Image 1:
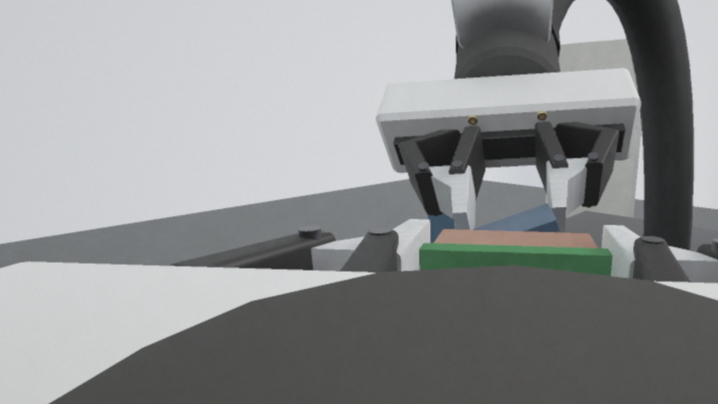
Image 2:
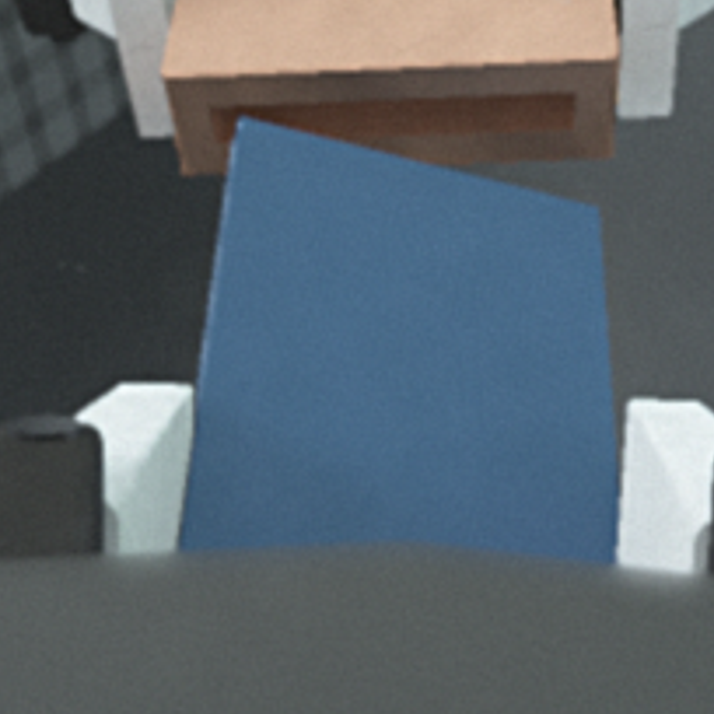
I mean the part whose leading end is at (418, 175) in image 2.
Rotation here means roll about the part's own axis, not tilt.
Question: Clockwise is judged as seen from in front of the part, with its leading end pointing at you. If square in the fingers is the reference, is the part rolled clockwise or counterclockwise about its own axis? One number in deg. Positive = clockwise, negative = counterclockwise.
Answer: -16

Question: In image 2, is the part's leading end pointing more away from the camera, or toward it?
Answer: Away

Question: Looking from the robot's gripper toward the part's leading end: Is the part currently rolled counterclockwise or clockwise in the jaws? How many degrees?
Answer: Clockwise, 16°

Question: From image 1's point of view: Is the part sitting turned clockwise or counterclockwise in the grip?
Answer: Counterclockwise

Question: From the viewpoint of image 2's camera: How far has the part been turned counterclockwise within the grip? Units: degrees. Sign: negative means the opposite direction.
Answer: -16
